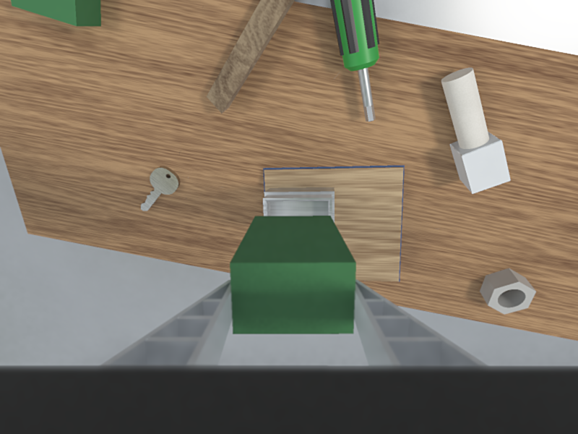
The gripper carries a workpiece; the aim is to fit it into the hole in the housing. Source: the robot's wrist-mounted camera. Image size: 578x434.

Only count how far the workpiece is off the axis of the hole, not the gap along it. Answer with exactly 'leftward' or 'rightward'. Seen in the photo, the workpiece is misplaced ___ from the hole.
rightward
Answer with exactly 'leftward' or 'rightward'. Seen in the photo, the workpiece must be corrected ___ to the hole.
leftward
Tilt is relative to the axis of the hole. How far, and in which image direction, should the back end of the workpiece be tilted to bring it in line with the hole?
6° to the left
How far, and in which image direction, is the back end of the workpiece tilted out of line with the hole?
6° to the right
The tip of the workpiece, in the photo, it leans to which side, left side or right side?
left
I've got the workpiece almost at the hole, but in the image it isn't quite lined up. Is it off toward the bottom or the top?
top
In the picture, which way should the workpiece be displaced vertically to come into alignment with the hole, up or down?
Down
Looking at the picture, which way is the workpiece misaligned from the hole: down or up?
Up
